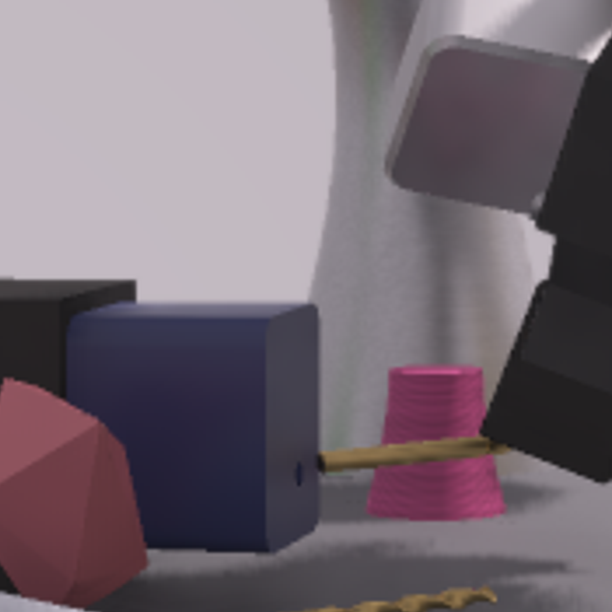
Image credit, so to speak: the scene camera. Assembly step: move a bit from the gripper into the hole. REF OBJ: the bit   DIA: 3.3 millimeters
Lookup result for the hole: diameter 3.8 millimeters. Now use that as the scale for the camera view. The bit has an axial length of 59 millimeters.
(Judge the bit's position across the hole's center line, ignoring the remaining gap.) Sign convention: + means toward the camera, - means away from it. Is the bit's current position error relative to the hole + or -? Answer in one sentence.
The error is -.

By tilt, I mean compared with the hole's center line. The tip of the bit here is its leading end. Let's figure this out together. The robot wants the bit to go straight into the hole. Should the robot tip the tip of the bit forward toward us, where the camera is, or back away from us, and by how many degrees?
Back away from us, 33 degrees.
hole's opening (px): (299, 474)
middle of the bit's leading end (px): (318, 462)
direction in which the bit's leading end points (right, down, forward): [-0.98, 0.10, -0.15]
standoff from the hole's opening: 0.001 m
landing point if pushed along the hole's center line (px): (313, 462)
